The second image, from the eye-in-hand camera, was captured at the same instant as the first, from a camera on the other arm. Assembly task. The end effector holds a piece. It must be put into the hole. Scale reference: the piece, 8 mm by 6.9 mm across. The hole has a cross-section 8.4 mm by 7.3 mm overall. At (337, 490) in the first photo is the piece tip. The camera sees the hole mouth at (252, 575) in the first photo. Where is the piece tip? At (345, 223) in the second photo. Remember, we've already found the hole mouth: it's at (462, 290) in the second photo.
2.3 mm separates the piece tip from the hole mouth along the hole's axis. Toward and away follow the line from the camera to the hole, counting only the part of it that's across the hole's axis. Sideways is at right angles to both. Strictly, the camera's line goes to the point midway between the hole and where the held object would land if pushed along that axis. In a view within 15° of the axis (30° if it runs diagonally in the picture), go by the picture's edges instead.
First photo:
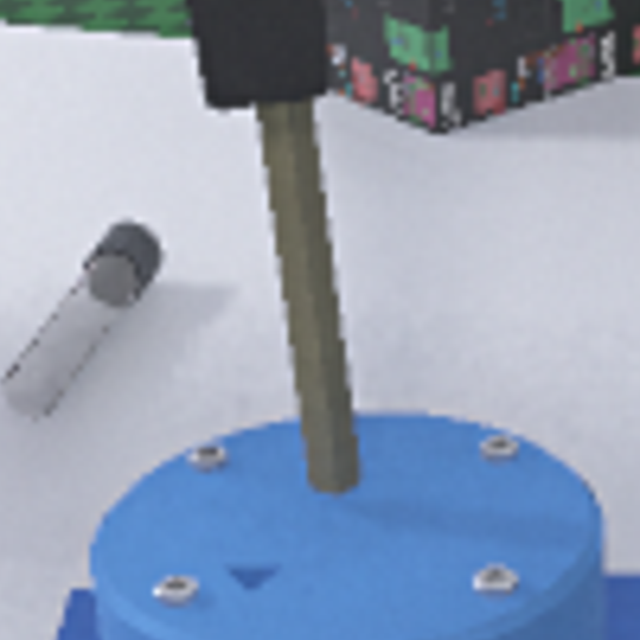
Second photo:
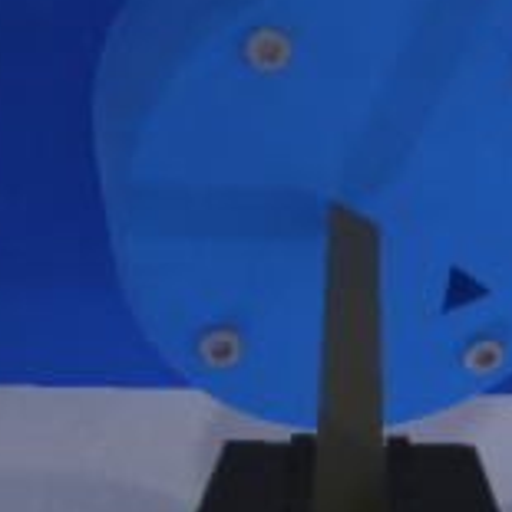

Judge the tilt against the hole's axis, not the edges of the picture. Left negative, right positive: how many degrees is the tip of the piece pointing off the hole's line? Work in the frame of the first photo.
2°

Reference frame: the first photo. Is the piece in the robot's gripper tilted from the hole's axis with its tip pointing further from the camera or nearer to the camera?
nearer

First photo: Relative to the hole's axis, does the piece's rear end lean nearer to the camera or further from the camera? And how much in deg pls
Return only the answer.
further, 14 deg

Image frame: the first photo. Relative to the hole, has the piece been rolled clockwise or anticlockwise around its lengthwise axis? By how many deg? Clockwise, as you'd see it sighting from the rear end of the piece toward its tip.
anticlockwise, 9 deg

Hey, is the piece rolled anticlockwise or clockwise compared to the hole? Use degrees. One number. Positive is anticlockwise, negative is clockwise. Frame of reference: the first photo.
9

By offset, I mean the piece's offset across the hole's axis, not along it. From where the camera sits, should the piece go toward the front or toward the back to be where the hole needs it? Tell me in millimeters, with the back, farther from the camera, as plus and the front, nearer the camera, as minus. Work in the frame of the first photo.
-19 mm

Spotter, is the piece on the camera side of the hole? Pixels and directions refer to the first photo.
No
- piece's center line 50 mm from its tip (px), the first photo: (289, 136)
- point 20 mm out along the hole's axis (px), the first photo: (237, 447)
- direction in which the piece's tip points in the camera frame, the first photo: [0.11, 0.90, 0.41]
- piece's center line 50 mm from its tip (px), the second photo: (339, 446)
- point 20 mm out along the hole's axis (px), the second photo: (509, 361)
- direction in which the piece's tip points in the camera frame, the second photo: [0.01, -0.38, 0.93]
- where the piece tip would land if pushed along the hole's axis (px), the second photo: (341, 216)
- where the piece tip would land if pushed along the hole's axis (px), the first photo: (338, 504)
